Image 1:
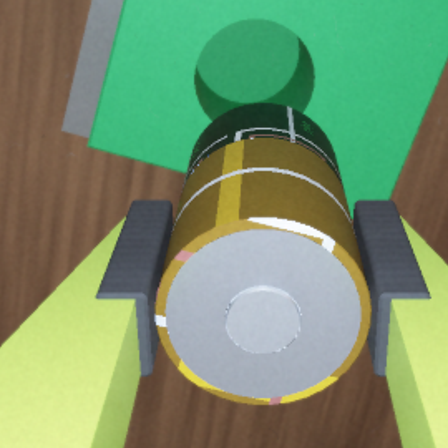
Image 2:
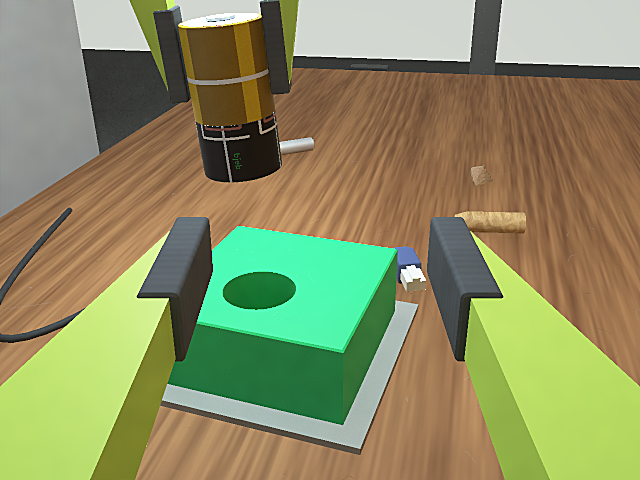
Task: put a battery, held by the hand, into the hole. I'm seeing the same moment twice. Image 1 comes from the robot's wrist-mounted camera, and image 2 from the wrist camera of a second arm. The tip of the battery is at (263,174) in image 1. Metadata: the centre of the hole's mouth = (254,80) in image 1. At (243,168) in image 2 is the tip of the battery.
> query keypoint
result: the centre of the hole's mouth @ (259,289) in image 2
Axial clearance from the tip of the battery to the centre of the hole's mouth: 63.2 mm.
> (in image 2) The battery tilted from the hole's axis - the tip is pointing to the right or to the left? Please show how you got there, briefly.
Tip at (243,168)
50 mm back along its center line: (225,48)
If it were straight, that would be at (235,48)
The difference has a component of 10.2 px to the left
At about 2.57 px/mm, that's 10.2 / 2.57 = 4.0 mm
Its tail end leans asin(4.0 / 50) = 5° that way, so its tip points to the right
=> right

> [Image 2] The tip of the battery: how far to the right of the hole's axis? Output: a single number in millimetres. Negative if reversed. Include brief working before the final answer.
Tip at (243,168), hole at (259,289)
Gap along the axis ≈ 63.2 mm
Pushed straight in, it lands at (252,295)
Its miss has a component of 7.2 px to the left
Scale that way ≈ 2.13 px/mm
Offset = 7.2 / 2.13 = 3.4 mm
=> -3.4

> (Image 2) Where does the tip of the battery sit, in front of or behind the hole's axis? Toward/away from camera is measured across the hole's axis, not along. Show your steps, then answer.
Image 2: tip at (243,168), hole at (259,289)
Image 1: tip at (263,174), hole at (254,80)
Let g be the gap along the axis, d the offset away from image 2's camera, and s the offset to the right in image 2
s ≈ -3.4 mm
In image 2 it looks 51.8 mm out along the axis: 0.86 g + 0.51 d = 51.8
In image 1 it looks 20.2 mm out along the axis: 0.26 g - 0.96 d + 0.12 s = 20.2
Solving: g = 62.9 mm, d = -4.4 mm
=> in front

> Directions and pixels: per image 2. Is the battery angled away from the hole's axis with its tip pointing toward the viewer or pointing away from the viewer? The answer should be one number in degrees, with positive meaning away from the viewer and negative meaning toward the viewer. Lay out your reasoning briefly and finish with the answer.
If it were straight, the battery would be seen about 70° from end-on
It's seen about 71° from end-on
Its tail end leans 71 - 70 = 1° away from the viewer, so its tip points toward the viewer
=> -1

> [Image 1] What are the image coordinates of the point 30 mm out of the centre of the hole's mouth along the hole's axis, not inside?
(263,109)

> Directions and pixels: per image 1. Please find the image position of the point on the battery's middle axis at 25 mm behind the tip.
(263,221)

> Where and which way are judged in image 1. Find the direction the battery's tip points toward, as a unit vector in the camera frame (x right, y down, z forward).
[0.00, -0.42, 0.91]

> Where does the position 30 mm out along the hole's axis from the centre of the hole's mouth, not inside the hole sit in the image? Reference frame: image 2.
(255,233)

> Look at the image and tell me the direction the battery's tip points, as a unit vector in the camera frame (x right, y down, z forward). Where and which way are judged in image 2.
[0.09, 0.89, 0.44]

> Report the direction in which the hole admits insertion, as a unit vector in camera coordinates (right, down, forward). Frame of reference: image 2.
[0.01, 0.89, 0.45]

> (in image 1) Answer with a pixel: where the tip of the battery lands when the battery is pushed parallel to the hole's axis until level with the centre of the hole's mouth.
(245,97)

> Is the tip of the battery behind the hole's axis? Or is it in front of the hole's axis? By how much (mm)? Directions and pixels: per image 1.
behind, 4.3 mm

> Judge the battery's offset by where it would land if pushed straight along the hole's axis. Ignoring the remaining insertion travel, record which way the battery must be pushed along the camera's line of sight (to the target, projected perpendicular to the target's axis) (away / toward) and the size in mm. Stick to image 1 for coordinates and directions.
Toward, 4.3 mm
